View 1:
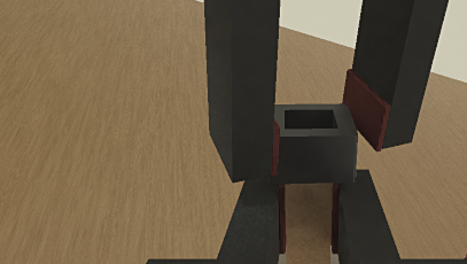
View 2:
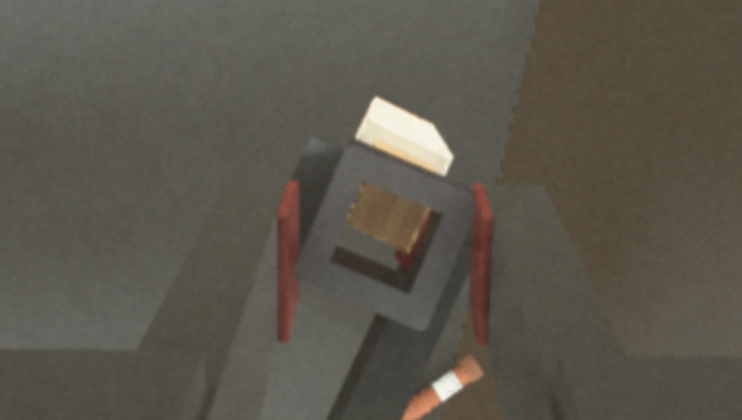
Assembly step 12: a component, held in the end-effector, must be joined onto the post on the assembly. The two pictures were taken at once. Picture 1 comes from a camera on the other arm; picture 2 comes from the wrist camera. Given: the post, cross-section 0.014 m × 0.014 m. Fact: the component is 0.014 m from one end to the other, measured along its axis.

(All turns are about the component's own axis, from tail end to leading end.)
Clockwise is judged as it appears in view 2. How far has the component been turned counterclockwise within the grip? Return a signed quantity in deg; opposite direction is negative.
-22
